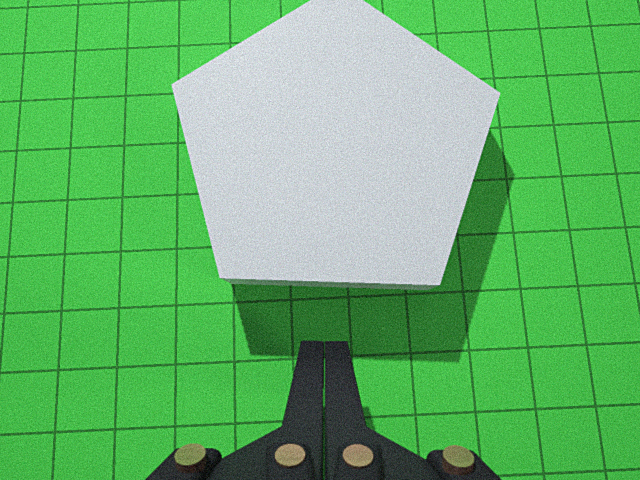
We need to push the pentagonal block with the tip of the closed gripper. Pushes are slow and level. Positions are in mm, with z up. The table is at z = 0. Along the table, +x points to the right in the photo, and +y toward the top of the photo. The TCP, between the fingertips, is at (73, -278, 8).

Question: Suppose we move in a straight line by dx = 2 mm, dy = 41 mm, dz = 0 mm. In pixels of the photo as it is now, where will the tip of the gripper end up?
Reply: (331, 205)

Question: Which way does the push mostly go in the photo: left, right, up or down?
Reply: up

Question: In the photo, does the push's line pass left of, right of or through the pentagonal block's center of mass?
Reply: Through it

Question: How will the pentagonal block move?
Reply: It slides along with almost no turn.
